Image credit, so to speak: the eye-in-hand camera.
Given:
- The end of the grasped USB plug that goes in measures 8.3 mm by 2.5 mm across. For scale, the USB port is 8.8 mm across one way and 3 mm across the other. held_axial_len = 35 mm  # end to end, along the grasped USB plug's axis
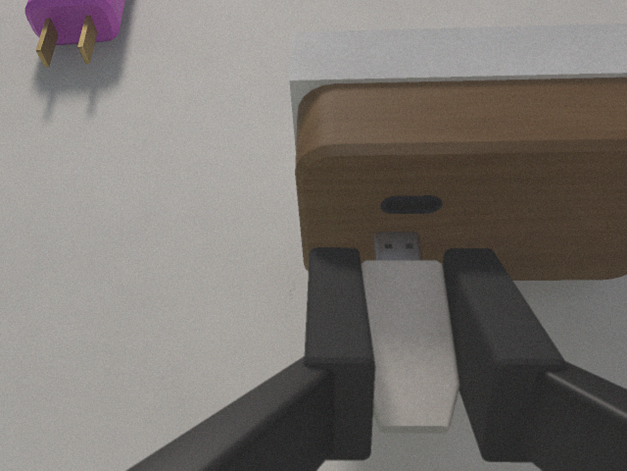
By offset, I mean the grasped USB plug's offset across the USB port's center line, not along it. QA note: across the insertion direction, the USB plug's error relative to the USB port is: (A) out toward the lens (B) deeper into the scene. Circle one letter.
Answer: B
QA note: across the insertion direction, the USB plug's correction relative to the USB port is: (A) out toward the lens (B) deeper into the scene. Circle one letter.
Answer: A
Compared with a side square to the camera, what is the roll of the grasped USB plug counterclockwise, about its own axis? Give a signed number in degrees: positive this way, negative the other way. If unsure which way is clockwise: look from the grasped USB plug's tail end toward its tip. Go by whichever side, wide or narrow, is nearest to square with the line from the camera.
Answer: -9
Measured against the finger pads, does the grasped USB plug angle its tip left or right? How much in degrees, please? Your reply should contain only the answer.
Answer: 0°
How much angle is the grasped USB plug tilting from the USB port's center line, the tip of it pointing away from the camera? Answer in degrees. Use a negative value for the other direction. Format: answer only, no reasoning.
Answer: 0
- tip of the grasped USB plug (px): (396, 234)
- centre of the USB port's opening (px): (411, 204)
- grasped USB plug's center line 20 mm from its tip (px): (406, 336)
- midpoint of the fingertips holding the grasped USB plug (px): (398, 288)
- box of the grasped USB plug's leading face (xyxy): [373, 230, 419, 238]
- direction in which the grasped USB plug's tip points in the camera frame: [0.01, -0.82, 0.57]
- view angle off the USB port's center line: 53°
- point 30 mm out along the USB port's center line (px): (429, 364)
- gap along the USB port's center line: 3.4 mm
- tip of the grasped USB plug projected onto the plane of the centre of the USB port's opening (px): (395, 219)
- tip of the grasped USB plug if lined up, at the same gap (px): (413, 220)
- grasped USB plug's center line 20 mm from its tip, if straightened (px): (405, 336)
